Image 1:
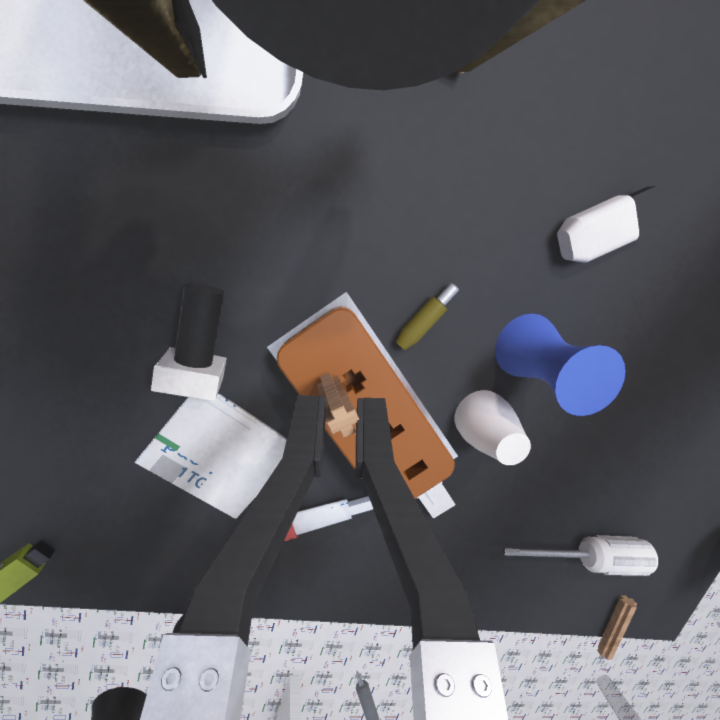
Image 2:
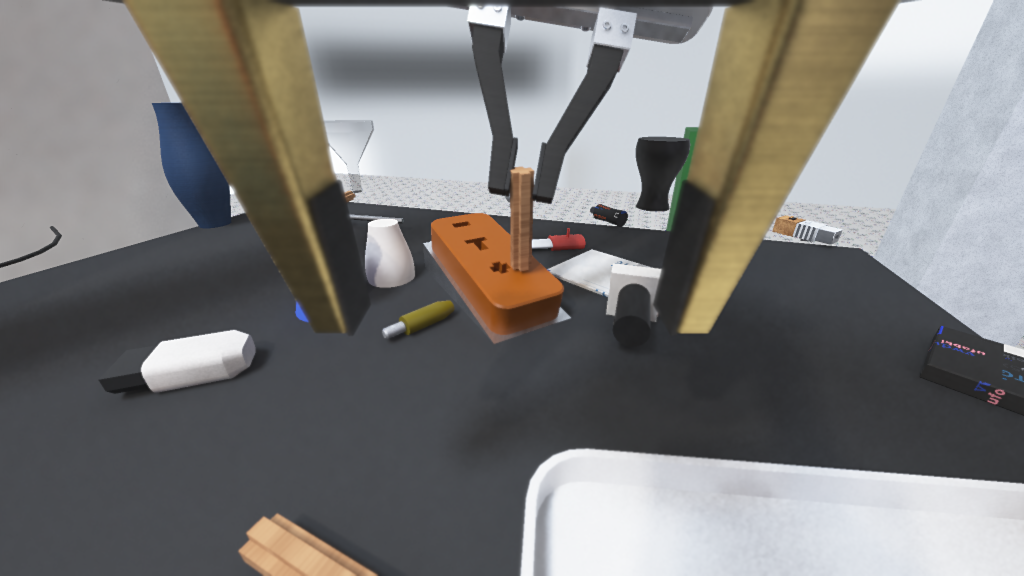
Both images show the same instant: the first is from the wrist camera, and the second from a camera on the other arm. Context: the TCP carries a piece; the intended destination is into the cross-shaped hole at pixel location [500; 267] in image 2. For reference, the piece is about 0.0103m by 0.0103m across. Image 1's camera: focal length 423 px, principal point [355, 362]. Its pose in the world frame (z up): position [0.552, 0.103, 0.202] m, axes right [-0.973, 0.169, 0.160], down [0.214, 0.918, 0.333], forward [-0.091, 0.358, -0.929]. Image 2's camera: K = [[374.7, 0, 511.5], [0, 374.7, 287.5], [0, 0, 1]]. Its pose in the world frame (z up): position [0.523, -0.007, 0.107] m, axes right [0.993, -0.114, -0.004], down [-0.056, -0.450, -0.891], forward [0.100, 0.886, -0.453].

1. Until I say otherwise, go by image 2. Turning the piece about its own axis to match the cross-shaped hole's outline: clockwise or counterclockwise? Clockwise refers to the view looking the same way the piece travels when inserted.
Counterclockwise
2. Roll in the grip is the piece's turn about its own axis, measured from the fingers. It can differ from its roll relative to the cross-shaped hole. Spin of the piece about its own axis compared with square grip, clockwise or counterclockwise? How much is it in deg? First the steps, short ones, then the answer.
Across its tip, its midline runs from [512, 267] to [529, 264]
Square in the fingers, that would run from [511, 265] to [530, 266]
So it's rolled about 26° counterclockwise
Answer: Counterclockwise, 26°
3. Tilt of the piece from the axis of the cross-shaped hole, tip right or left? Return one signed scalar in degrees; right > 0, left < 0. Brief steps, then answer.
Tip at [521, 266]
50 mm back along its center line: [522, 175]
If it were straight, that would be at [532, 176]
The difference has a component of 10.4 px left
At about 2.14 px/mm, that's 10.4 / 2.14 = 4.9 mm
Its rear end leans asin(4.9 / 50) = 6° that way, so its tip points right
Answer: 6
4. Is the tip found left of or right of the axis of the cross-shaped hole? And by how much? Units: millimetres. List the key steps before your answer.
Tip at [521, 266], cross-shaped hole at [500, 267]
Gap along the axis ≈ 1.9 mm
Pushed straight in, it lands at [520, 269]
Its miss has a component of 20.2 px right
Scale that way ≈ 1.83 px/mm
Offset = 20.2 / 1.83 = 11.0 mm
Answer: Right, 11.0 mm
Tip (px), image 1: [329, 384]
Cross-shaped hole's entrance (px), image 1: [353, 382]
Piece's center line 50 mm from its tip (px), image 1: [342, 419]
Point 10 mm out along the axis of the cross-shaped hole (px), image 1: [354, 387]
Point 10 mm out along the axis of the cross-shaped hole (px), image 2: [501, 251]
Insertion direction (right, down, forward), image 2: [-0.09, 0.80, 0.59]
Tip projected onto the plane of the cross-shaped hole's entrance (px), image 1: [329, 383]
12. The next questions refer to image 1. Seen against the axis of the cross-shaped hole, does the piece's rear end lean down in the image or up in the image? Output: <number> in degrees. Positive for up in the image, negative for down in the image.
-1
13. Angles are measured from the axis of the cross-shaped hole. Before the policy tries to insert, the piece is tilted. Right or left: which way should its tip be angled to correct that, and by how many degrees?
Right, 6 degrees
